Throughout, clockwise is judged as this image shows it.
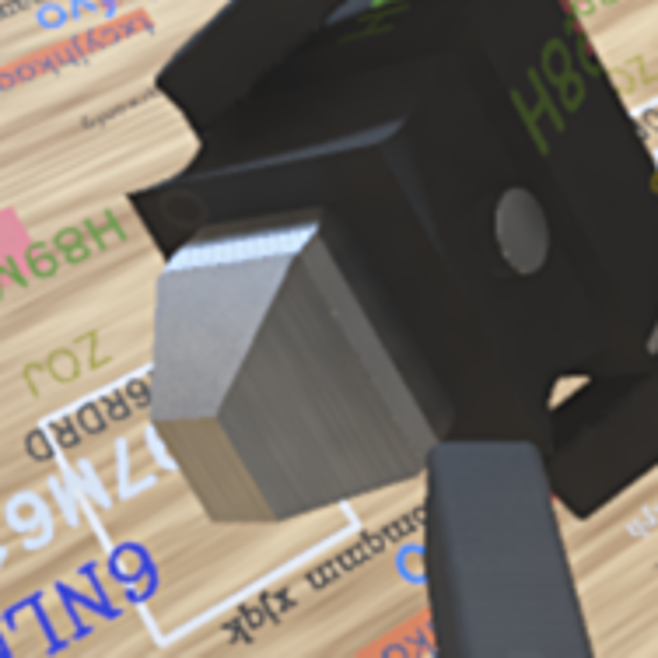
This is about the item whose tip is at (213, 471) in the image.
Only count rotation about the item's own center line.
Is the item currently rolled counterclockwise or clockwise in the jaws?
Clockwise
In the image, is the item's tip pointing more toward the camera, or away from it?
Toward
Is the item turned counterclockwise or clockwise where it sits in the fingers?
Clockwise
